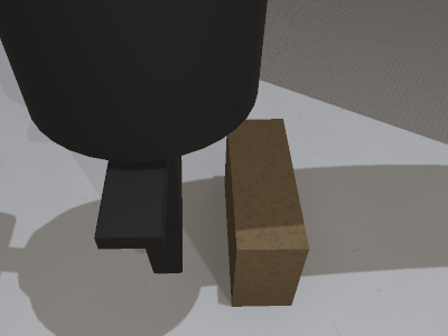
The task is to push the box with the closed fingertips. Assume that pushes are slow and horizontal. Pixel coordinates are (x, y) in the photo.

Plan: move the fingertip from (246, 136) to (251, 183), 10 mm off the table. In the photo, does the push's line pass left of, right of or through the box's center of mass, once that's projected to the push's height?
Through it

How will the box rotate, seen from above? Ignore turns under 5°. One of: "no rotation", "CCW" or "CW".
no rotation
